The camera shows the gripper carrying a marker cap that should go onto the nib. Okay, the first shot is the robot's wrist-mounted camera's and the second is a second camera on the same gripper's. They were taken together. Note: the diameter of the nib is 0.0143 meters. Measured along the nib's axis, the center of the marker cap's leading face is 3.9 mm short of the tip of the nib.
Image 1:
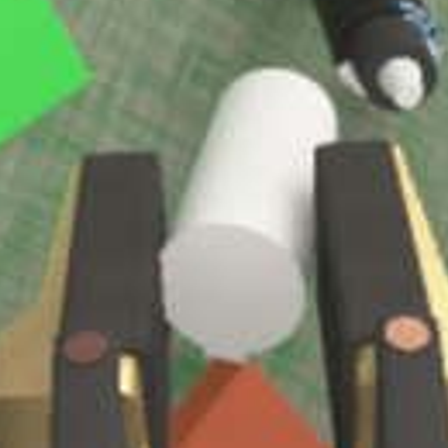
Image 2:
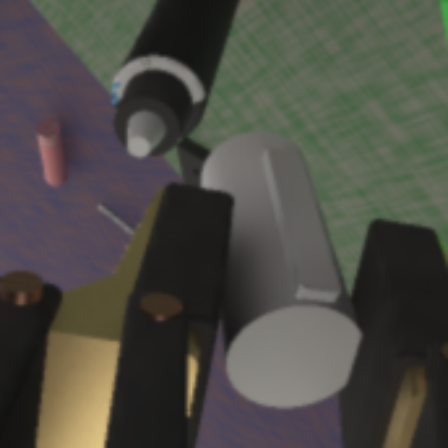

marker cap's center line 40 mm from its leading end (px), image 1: (235, 264)
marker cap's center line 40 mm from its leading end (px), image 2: (289, 330)
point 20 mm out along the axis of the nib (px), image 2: (113, 207)
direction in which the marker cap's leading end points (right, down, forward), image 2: [-0.15, -0.53, 0.83]
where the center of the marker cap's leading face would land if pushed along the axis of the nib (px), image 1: (274, 112)
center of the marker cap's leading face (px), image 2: (255, 176)
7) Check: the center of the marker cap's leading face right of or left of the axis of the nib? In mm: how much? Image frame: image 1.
left, 21.5 mm
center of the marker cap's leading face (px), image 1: (276, 123)
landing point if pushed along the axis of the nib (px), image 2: (257, 164)
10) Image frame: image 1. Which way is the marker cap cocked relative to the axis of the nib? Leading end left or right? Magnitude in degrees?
right, 13°
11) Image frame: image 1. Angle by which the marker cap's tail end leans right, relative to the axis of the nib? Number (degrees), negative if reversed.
-13
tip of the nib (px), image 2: (138, 147)
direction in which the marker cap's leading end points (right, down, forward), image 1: [0.18, -0.36, 0.91]
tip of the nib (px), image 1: (408, 96)
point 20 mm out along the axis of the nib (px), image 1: (435, 154)
